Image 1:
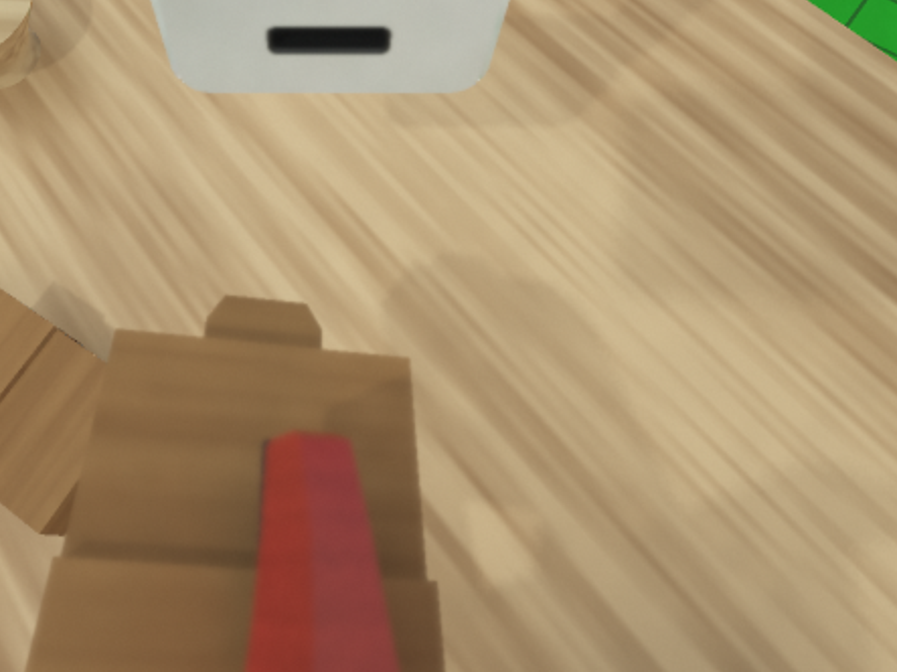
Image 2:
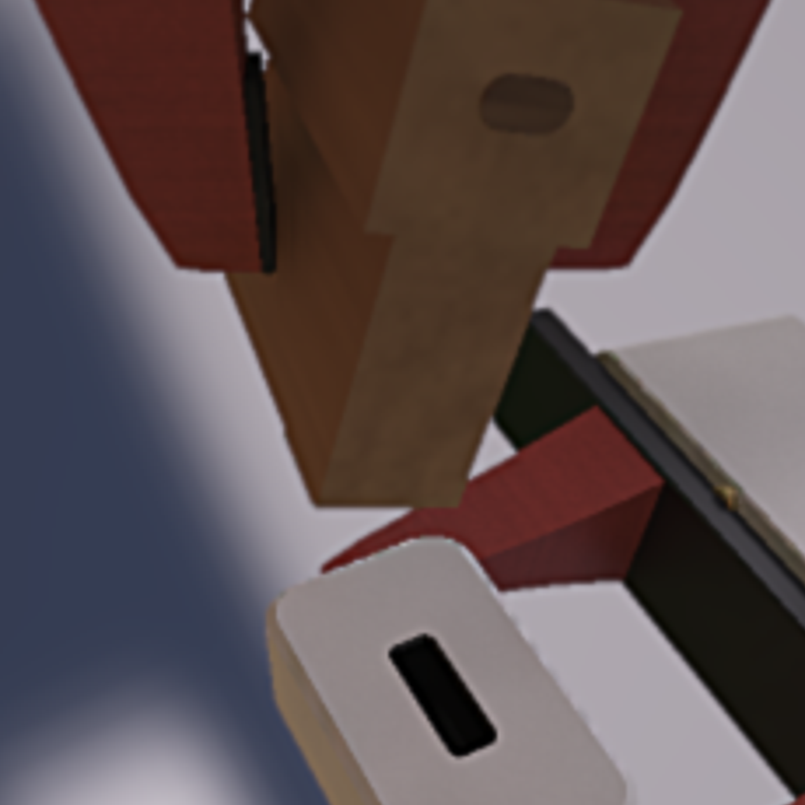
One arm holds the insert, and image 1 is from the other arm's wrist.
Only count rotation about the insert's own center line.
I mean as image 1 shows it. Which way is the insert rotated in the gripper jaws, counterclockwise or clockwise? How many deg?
counterclockwise, 19°
